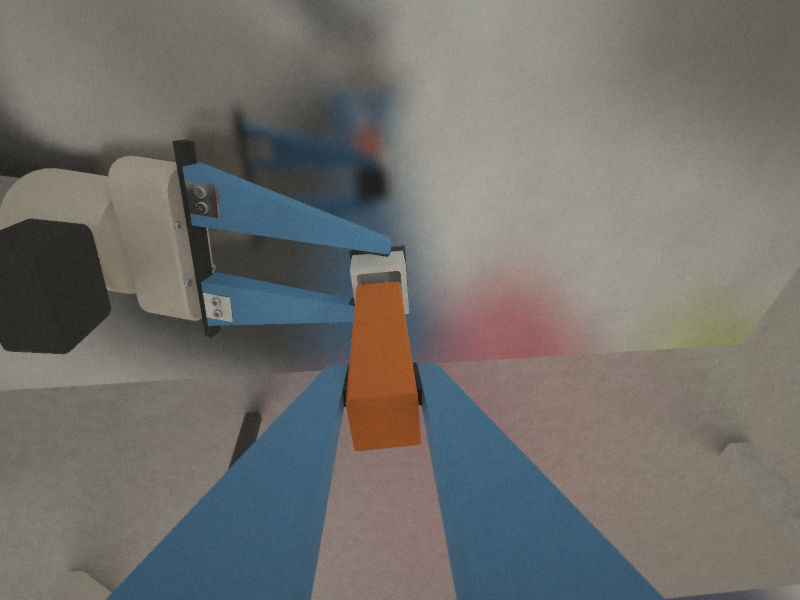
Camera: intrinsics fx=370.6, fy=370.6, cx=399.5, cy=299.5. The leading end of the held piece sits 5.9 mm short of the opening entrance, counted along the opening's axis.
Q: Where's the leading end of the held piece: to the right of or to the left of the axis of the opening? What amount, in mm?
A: 0.4 mm left

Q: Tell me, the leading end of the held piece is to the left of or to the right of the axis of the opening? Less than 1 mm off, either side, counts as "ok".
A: ok

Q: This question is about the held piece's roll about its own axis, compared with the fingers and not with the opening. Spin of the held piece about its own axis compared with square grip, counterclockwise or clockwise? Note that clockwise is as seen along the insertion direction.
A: Counterclockwise

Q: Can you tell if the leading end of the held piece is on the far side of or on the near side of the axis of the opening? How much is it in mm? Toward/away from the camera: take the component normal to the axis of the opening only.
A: 2.8 mm to the far side

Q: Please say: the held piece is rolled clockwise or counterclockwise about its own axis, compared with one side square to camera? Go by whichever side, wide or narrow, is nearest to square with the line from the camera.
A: Counterclockwise

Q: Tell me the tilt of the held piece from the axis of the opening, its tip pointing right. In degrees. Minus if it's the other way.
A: 0
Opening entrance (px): (380, 292)
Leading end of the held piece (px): (380, 302)
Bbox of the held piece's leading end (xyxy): [356, 281, 402, 323]
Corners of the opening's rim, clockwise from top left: (356, 274), (400, 270), (403, 309), (361, 313)
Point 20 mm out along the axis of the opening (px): (381, 311)
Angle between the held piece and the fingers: 12°
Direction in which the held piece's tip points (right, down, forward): [-0.06, -0.45, 0.89]
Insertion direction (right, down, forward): [-0.06, -0.45, 0.89]
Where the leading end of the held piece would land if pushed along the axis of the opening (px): (380, 297)
